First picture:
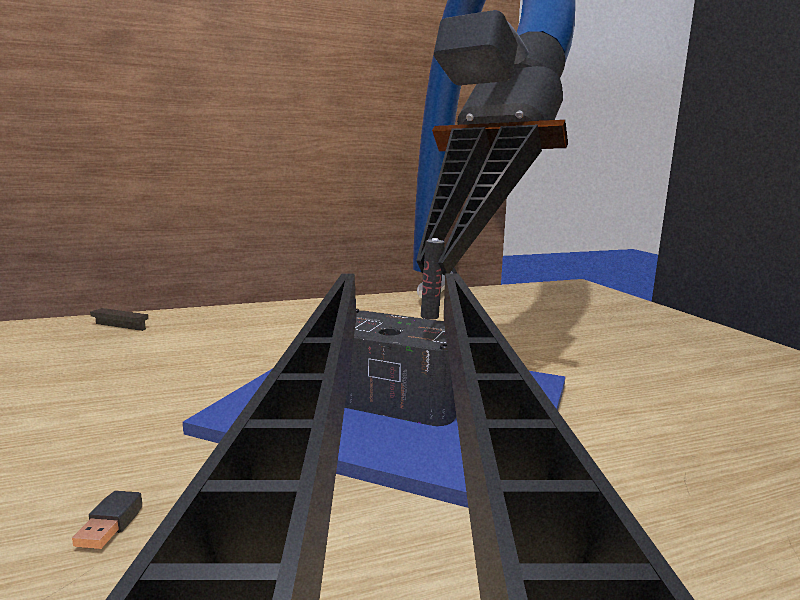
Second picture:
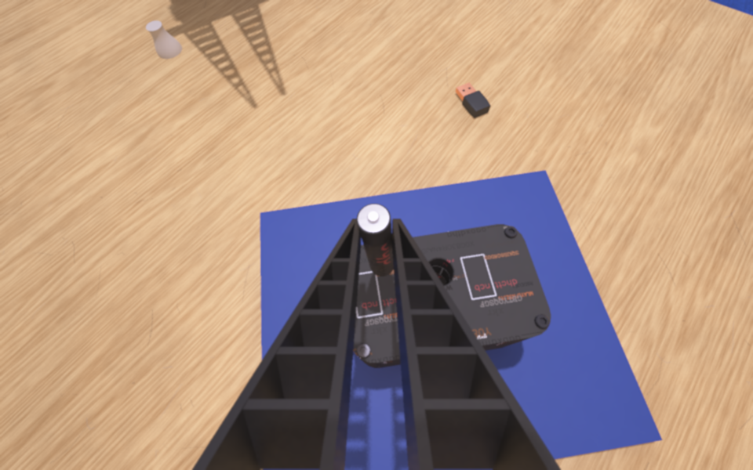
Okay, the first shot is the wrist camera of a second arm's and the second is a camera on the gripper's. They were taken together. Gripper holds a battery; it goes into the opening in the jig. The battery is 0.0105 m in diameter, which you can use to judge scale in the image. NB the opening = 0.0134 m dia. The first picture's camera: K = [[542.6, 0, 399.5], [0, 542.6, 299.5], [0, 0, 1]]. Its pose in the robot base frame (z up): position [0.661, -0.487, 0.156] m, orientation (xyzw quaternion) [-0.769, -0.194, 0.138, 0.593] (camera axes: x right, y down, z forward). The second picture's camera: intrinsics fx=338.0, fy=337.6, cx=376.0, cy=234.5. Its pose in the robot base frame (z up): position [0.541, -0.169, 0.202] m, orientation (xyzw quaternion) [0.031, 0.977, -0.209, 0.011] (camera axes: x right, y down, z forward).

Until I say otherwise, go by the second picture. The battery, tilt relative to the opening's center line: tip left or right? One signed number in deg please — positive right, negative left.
2

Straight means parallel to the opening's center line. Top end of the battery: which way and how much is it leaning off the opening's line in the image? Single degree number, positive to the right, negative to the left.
-2°

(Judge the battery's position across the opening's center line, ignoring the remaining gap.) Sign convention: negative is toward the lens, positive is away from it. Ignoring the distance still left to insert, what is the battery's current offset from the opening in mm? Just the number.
-6.7

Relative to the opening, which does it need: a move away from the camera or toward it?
away

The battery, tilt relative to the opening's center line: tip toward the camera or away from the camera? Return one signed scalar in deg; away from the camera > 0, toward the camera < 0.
1
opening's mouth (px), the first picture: [389, 331]
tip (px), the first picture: [429, 317]
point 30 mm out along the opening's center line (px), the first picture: [390, 282]
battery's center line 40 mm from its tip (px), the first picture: [434, 248]
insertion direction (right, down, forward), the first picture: [-0.02, 0.97, 0.26]
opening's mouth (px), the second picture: [439, 271]
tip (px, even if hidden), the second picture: [382, 264]
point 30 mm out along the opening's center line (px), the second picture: [450, 247]
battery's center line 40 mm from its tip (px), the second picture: [374, 223]
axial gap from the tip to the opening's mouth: 13.3 mm
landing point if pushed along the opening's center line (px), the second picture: [382, 274]
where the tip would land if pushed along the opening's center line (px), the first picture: [428, 339]

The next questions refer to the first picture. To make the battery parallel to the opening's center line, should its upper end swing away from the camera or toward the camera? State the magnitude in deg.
away, 1°
